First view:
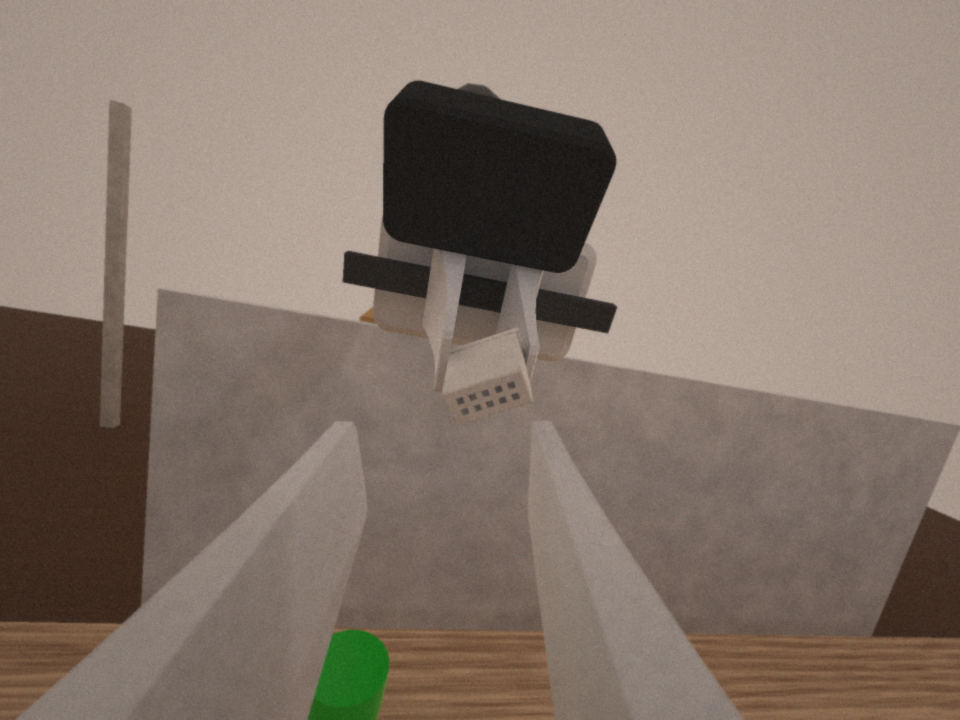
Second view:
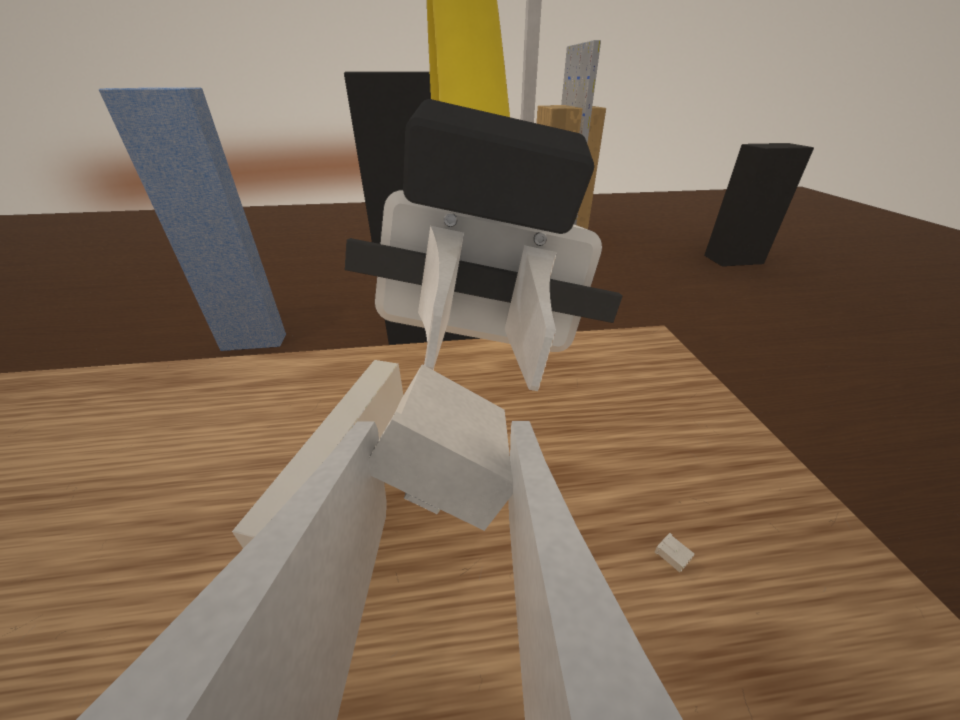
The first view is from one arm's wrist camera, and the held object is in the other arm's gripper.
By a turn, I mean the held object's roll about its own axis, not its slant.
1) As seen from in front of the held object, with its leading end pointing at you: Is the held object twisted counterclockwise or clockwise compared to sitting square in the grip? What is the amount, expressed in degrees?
31° counterclockwise
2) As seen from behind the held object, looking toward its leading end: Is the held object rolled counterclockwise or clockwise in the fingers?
Clockwise
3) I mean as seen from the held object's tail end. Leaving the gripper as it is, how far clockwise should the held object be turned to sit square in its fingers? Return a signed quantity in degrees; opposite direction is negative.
-31
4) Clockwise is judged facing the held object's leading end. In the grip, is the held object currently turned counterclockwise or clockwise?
Counterclockwise
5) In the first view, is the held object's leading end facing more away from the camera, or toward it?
Toward
